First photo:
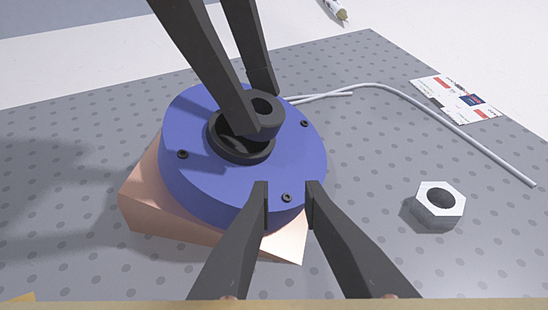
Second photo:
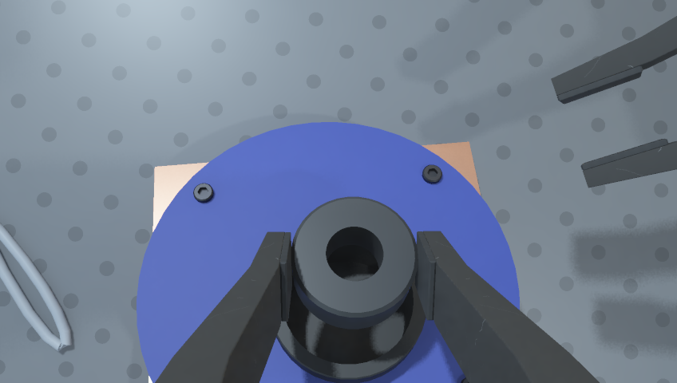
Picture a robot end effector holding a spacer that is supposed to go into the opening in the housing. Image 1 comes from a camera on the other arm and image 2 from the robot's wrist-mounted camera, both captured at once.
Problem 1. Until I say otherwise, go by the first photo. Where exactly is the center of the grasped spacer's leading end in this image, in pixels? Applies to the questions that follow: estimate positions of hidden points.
(254, 121)
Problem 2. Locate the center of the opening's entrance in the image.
(243, 130)
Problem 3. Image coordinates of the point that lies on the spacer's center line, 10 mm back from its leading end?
(259, 111)
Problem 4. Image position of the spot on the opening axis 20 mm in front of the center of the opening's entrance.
(252, 110)
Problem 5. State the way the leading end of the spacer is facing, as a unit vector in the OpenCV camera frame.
[-0.34, 0.61, 0.72]
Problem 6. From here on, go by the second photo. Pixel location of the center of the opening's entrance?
(347, 297)
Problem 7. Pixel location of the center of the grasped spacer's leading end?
(352, 269)
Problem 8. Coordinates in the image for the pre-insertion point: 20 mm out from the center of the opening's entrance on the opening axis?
(349, 277)
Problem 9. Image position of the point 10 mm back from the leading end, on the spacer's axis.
(353, 258)
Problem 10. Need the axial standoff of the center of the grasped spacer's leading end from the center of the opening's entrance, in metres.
0.013
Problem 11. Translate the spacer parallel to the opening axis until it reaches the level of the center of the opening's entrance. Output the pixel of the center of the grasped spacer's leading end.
(350, 282)
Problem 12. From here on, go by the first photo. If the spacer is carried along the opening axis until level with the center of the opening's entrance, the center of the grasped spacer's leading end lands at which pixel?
(248, 134)
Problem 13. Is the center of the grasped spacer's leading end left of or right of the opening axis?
Right
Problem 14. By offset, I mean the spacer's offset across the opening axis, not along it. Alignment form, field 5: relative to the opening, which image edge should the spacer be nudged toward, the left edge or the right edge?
Left edge
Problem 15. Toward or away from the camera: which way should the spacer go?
Away from the camera
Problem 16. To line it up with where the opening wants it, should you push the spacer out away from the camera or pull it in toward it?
Push out
